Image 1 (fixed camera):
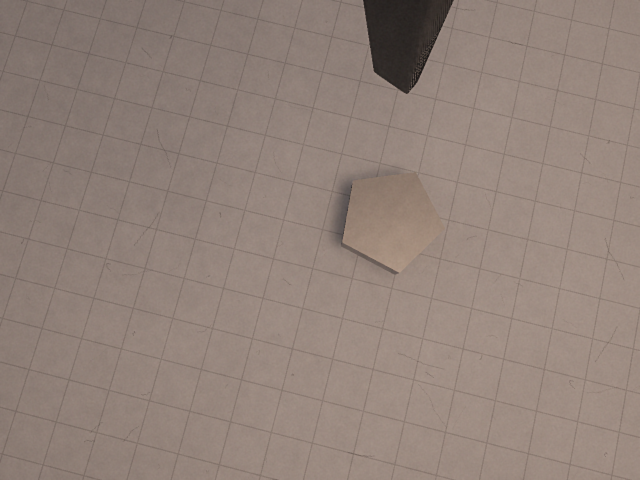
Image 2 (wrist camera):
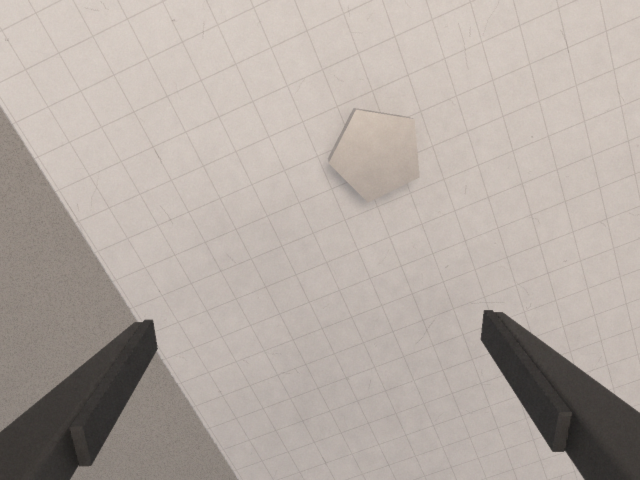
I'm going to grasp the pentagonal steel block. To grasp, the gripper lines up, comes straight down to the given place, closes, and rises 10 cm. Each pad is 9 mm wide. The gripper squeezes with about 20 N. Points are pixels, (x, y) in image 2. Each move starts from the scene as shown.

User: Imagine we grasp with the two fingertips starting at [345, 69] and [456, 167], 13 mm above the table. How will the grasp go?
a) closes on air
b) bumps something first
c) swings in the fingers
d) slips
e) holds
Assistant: d

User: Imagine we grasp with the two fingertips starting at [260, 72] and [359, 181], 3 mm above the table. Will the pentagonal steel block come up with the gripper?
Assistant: No.

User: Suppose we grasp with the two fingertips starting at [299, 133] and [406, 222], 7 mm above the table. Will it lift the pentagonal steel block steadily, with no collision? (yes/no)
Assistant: yes

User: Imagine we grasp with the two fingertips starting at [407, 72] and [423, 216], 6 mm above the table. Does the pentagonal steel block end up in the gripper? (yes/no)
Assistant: yes

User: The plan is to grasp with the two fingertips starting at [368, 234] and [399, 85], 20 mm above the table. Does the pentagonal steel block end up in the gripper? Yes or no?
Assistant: No

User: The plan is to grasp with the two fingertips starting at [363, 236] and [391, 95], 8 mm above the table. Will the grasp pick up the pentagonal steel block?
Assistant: Yes

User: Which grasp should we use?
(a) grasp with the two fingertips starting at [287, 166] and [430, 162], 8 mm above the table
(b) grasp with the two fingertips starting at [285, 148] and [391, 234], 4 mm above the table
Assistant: (a)

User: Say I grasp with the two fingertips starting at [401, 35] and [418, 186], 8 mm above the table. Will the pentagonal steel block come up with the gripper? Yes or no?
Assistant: No

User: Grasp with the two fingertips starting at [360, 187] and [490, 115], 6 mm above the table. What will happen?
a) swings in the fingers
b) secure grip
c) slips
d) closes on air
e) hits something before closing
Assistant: e

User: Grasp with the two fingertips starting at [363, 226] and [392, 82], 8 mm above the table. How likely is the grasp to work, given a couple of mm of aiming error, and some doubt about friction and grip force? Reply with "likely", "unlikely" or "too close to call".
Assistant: likely

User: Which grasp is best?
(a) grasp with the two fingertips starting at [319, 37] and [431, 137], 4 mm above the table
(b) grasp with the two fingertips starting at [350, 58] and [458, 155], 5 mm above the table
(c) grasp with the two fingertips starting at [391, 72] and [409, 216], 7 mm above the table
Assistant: (c)
